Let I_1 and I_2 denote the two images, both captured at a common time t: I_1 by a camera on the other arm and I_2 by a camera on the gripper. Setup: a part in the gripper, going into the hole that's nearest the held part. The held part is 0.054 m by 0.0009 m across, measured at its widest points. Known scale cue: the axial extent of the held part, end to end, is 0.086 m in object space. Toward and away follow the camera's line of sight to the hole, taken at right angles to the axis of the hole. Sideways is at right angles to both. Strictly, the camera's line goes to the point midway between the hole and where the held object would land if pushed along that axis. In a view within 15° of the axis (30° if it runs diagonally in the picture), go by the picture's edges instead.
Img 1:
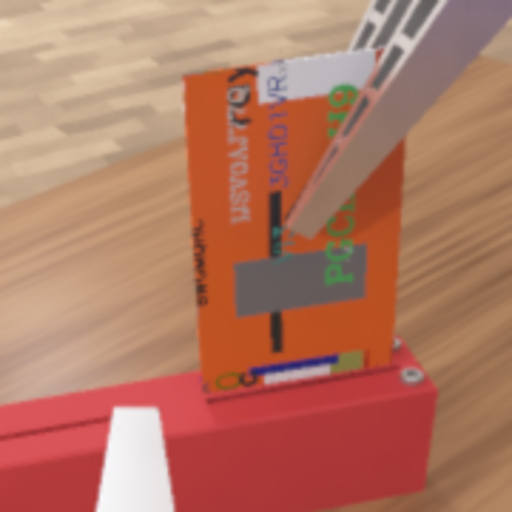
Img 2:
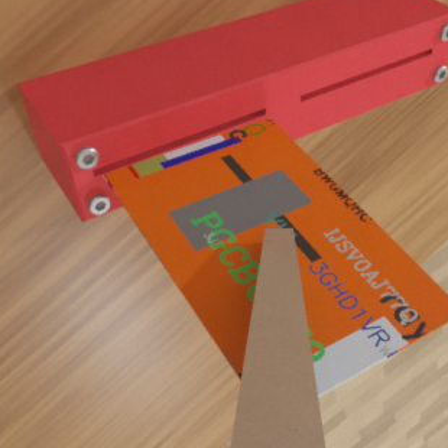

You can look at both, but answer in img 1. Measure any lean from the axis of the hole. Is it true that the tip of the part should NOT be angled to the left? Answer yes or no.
no
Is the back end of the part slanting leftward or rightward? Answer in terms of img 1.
It slants leftward.
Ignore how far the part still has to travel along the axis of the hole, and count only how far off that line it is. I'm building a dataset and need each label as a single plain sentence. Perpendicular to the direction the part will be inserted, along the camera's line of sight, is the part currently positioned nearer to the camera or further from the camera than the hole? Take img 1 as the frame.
It is positioned further from the camera.
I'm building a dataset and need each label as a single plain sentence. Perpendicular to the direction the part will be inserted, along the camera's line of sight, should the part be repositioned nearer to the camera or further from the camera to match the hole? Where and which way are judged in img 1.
It should be repositioned nearer to the camera.
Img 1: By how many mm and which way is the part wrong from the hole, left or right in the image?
1.8 mm left
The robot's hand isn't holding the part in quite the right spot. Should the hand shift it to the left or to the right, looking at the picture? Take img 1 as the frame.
It should shift it to the right.
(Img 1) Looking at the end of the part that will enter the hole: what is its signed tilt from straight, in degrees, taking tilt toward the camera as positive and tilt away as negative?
5°
